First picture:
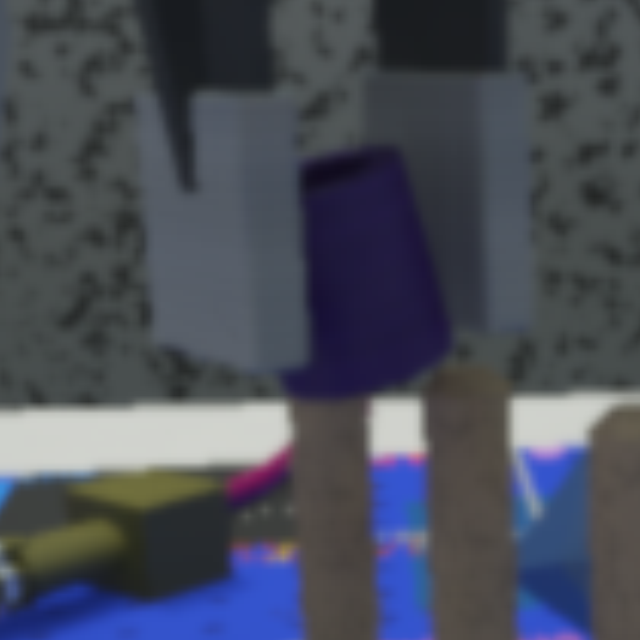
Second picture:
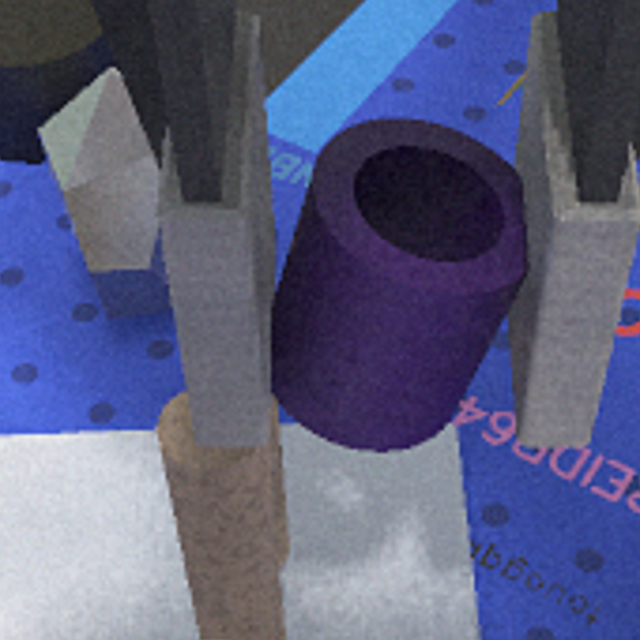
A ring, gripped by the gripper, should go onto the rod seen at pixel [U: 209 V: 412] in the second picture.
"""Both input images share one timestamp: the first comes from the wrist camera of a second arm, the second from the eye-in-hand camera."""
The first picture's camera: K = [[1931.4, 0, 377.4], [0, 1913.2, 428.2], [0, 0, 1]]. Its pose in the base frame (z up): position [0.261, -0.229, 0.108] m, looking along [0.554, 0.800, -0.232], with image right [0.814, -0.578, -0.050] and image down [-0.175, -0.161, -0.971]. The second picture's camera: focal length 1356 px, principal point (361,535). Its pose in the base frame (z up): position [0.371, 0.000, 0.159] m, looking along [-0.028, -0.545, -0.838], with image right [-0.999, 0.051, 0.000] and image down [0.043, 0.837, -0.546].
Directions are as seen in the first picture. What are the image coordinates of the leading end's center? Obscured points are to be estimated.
(369,365)
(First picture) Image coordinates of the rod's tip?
(464,369)
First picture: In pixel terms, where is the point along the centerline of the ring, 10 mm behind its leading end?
(341,272)
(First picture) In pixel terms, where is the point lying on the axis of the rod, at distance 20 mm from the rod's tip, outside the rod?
(456,178)
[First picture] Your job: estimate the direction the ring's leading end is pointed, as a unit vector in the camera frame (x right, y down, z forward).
[0.27, 0.90, 0.34]
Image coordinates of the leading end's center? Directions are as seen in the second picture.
(361,369)
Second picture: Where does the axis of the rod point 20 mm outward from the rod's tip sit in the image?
(183,245)
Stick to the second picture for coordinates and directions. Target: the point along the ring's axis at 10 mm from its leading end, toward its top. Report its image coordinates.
(392,292)
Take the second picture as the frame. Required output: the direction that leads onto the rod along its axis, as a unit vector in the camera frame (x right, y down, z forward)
[0.00, 0.55, 0.84]
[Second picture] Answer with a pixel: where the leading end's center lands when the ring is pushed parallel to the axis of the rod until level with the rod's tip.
(361,389)
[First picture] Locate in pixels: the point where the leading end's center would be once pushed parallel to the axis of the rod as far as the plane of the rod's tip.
(370,393)
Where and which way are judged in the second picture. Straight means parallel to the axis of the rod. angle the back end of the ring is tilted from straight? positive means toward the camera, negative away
+2°
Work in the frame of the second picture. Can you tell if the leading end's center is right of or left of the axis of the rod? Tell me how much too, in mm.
13 mm right
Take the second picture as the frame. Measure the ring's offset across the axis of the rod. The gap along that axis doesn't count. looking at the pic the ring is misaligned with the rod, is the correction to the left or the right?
to the left
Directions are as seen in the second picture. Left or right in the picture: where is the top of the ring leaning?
Right
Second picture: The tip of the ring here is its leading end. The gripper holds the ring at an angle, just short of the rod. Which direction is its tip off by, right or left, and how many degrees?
Left, 14 degrees
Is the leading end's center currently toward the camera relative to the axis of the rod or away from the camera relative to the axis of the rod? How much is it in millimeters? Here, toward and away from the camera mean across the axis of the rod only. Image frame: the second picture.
1 mm away
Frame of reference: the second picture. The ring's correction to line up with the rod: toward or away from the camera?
Toward
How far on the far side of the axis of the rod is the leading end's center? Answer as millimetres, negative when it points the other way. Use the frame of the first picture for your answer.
-9
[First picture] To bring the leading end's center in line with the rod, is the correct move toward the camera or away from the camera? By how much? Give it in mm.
9 mm away
